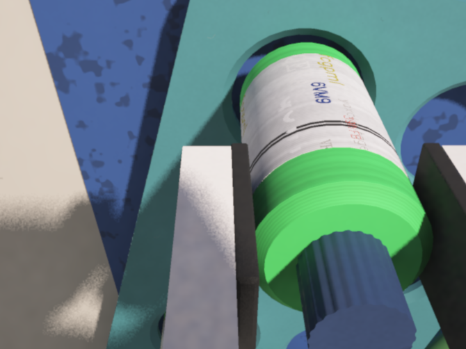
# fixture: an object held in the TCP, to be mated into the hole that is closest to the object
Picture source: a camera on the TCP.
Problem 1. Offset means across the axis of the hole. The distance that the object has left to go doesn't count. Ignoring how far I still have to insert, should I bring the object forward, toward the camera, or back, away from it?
I should bring it back.
